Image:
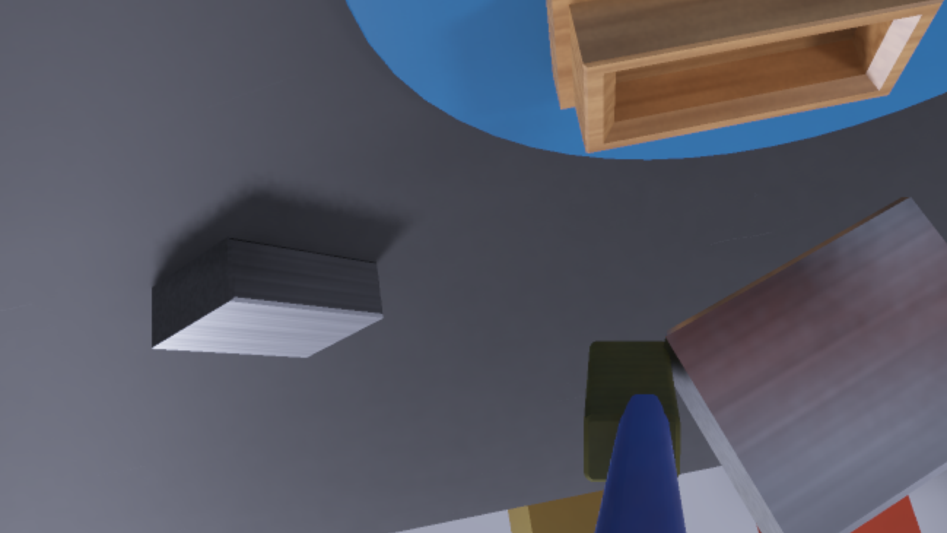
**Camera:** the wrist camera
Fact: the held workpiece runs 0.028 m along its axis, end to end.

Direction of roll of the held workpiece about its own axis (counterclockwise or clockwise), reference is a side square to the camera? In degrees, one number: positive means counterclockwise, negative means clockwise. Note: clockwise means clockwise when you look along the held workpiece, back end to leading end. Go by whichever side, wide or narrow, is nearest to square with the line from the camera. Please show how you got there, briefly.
Across its leading end, its midline runs from [664, 342] to [888, 214]
Square to the camera, that would run from [668, 349] to [895, 201]
So it's rolled about 18° clockwise
Answer: -18

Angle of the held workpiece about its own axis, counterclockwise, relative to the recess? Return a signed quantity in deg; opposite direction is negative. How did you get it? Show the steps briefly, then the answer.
Across its leading end, its midline runs from [664, 342] to [888, 214]
Matched to the recess, that would run from [664, 342] to [888, 215]
So it's rolled about 1° counterclockwise
Answer: +1

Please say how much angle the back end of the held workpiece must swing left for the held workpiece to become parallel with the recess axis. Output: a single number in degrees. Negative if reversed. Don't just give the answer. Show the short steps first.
Leading end at [780, 276]
20 mm back along its center line: [877, 420]
If it were straight, that would be at [832, 439]
The difference has a component of 49.6 px right
At about 8.83 px/mm, that's 49.6 / 8.83 = 5.6 mm
Its back end leans asin(5.6 / 20) = 16° that way, so its leading end points left
Answer: +16

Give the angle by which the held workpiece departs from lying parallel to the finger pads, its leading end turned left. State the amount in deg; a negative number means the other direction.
+30

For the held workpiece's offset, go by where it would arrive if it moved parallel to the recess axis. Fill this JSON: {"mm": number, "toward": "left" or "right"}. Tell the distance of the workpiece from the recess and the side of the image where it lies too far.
{"mm": 4.5, "toward": "left"}

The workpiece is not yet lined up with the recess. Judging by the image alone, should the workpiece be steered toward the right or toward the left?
Toward the right

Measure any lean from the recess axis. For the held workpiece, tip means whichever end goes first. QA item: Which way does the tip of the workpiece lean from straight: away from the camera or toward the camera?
The tip leans 5° toward the camera.

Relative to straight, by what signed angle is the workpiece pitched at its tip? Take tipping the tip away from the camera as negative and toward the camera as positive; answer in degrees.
+5°

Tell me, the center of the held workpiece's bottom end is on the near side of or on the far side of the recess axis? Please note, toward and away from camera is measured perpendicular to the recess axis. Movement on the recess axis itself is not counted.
far side
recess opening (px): [754, 82]
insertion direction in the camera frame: [-0.22, -0.88, 0.41]
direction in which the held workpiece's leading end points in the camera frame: [-0.50, -0.79, 0.37]
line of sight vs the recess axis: 63 deg
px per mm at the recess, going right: 7.7
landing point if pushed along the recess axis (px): [724, 100]
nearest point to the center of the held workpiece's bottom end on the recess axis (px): [814, 261]
